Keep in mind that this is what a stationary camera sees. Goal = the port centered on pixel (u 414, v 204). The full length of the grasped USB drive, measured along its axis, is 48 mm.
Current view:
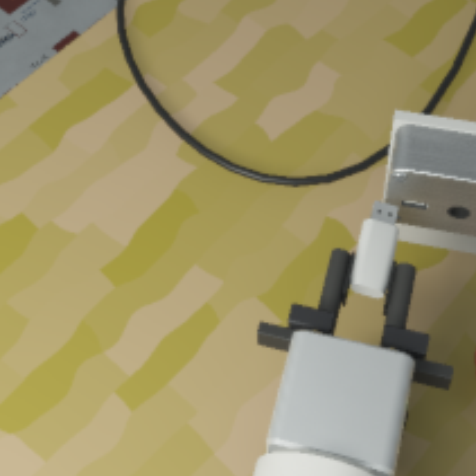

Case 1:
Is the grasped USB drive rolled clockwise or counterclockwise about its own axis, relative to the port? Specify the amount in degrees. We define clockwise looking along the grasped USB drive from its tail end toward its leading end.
Unclear from this view: probably between 31 degrees clockwise and 10 degrees counterclockwise. A closer look or another angle would help.
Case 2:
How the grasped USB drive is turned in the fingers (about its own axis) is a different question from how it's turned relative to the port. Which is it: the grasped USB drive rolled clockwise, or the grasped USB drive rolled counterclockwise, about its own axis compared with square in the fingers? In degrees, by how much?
Hard to tell from this view: somewhere between 38 degrees clockwise and 3 degrees counterclockwise. A closer look or another angle would help.
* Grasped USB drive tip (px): (385,205)
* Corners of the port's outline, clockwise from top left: (401,200), (427,204), (426,209), (400,205)
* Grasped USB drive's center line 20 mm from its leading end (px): (378,240)
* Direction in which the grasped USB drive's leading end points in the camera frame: [0.27, -0.78, 0.57]
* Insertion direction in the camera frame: [0.23, -0.77, 0.59]
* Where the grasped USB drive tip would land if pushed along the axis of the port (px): (386,199)
